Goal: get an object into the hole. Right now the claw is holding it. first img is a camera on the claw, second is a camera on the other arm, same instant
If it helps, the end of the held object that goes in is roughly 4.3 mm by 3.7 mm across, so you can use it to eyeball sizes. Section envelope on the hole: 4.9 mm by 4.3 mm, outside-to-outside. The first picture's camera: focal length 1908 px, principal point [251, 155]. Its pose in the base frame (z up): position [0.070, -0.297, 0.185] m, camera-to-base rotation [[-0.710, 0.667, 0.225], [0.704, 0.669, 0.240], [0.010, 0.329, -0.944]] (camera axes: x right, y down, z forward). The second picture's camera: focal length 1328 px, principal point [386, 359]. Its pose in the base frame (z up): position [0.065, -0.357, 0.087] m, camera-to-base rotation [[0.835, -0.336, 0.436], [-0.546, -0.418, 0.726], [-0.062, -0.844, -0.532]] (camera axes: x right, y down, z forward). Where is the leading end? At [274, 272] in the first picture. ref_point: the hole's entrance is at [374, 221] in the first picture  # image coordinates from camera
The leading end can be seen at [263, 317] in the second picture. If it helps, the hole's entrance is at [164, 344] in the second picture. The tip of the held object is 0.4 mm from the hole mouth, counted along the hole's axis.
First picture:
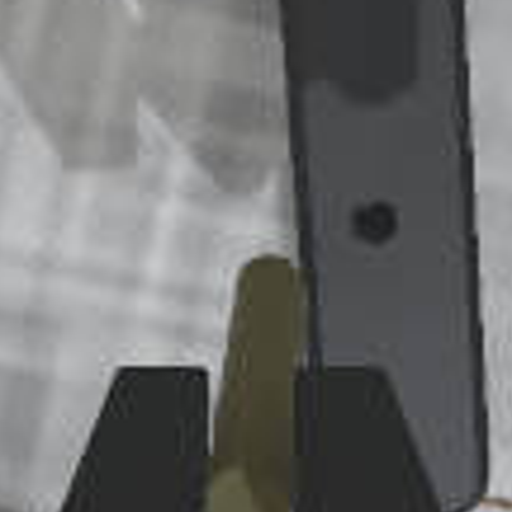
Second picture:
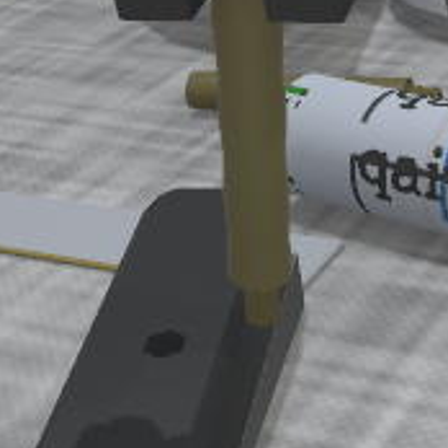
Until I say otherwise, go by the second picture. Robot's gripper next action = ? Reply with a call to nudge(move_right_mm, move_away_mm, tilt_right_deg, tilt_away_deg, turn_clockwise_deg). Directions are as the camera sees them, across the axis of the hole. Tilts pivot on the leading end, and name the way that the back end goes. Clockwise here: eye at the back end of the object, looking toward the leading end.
nudge(-10.8, -0.6, -6, -6, 13)
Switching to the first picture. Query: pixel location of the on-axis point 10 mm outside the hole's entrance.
[381, 248]
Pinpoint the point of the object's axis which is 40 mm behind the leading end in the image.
[251, 476]
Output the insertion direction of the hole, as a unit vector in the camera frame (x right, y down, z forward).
[0.00, -0.21, 0.98]
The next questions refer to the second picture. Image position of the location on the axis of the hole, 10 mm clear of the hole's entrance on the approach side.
[146, 267]
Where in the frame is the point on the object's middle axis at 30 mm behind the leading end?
[248, 45]
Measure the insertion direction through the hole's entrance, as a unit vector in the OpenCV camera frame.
[0.08, 0.77, 0.64]
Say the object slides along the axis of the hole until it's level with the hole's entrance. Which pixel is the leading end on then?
[263, 320]
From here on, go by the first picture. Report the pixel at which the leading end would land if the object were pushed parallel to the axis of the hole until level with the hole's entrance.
[274, 271]
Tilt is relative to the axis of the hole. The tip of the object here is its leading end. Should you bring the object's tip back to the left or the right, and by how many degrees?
The left, 3°
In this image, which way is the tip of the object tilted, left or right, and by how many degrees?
Right, 3 degrees
